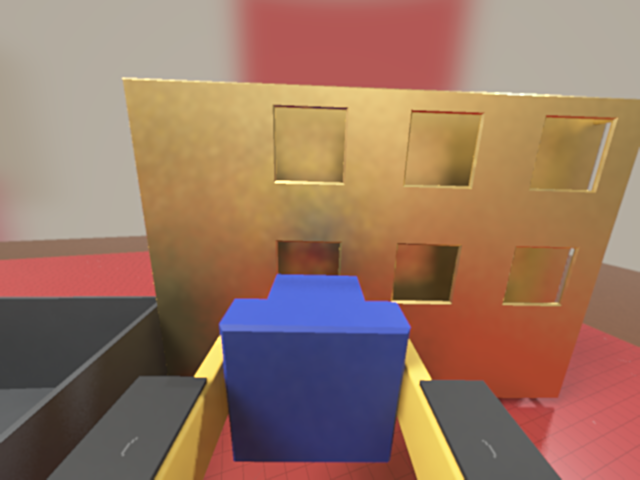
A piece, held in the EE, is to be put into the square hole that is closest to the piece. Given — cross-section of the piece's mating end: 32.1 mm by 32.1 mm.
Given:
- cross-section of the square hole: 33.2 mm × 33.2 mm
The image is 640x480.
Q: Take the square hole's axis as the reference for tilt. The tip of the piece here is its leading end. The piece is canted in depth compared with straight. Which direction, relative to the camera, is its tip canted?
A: Toward the camera
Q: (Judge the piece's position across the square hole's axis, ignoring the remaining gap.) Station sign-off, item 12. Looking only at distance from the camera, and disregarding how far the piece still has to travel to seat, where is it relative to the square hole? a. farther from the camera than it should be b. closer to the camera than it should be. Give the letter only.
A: a
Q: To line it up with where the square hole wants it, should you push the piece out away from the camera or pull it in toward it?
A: Pull in
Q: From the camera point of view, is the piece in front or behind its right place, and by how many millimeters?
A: Behind, 4 mm
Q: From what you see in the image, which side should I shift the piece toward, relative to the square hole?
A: The left
